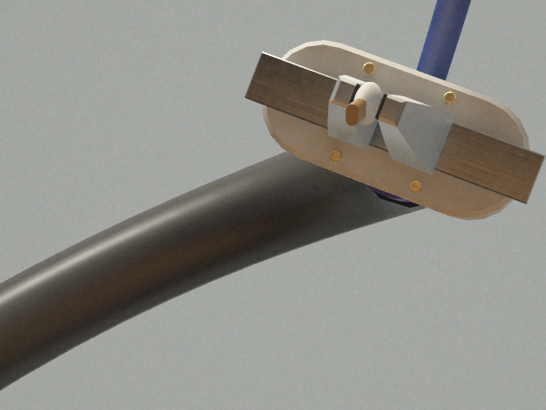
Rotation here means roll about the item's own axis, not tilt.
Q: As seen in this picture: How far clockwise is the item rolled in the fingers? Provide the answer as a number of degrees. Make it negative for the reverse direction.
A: -17
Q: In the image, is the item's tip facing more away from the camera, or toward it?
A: toward
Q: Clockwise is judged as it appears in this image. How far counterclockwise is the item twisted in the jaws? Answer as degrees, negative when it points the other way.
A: 17
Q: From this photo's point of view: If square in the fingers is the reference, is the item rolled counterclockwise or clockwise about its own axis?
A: counterclockwise
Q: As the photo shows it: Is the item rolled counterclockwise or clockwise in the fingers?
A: counterclockwise
